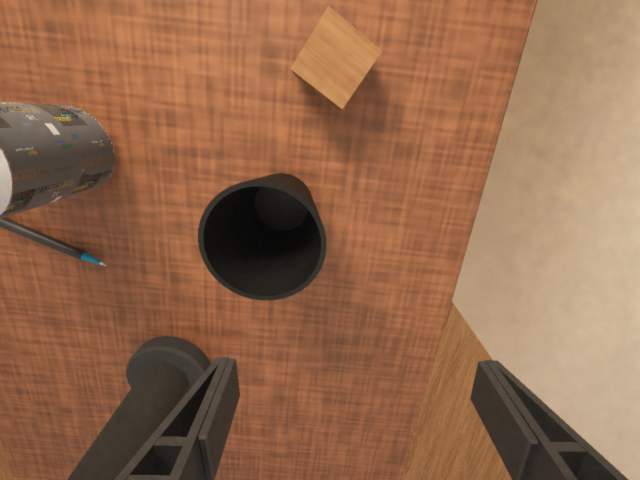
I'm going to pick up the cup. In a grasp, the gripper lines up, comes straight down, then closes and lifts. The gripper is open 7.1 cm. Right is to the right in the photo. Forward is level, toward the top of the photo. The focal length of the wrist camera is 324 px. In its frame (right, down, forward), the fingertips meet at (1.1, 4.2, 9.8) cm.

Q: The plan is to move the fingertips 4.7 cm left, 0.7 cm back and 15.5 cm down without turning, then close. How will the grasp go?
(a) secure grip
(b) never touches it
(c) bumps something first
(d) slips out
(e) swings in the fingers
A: c

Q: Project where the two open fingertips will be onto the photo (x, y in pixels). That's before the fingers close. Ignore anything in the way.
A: (228, 231) and (322, 231)

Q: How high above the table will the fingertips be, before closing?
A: 6.6 cm
